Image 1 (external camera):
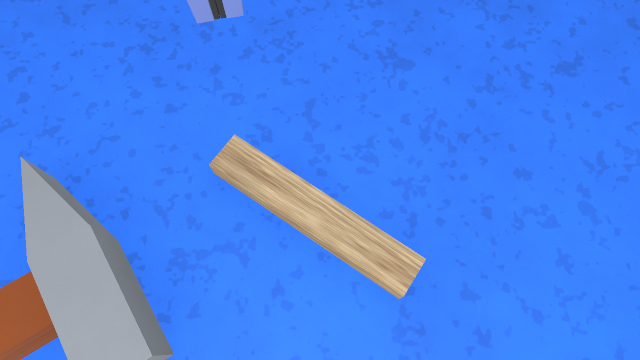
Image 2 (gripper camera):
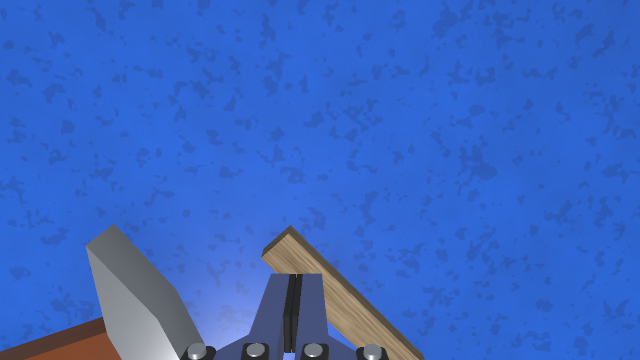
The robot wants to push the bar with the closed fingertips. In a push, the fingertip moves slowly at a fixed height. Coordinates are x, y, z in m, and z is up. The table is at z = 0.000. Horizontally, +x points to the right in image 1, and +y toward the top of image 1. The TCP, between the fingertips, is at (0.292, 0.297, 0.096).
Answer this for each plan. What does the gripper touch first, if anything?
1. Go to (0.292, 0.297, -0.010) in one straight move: The table
